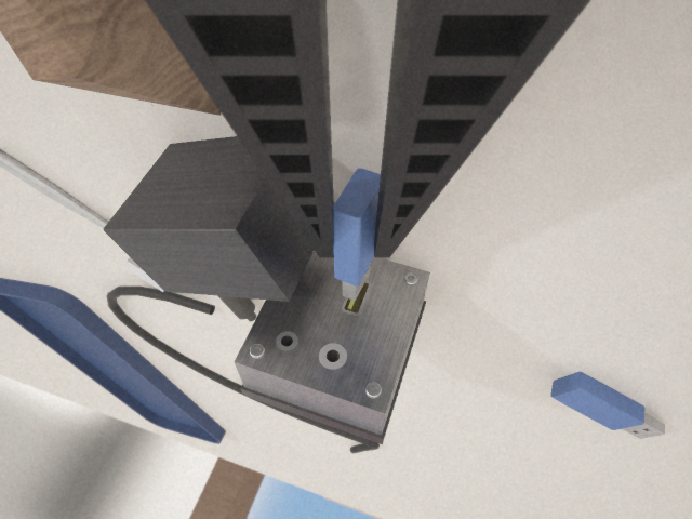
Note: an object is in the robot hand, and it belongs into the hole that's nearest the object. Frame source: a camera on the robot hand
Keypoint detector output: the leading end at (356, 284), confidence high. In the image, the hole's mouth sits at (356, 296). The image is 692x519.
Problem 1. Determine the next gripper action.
Roll the object 5° counterclockwise, as seen from its rear end. Shift the object 2.2 mm away from the camera. Then push it straight in.
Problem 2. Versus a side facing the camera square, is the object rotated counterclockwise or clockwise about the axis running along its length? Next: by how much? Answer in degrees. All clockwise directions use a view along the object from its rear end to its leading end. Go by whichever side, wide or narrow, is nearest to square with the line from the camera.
23° clockwise
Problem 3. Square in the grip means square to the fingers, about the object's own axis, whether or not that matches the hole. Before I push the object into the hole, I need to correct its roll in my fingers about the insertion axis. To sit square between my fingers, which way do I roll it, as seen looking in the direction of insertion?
Counterclockwise
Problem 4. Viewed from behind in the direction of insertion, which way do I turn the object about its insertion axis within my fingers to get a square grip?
Anticlockwise
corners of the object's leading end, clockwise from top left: (357, 267), (370, 272), (355, 301), (341, 296)
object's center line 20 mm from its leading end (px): (357, 246)
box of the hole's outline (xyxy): [343, 279, 369, 313]
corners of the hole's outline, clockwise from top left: (355, 279), (369, 283), (357, 313), (343, 309)
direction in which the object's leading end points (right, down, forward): [0.00, 0.58, 0.82]
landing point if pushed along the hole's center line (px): (355, 302)
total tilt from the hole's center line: 0°
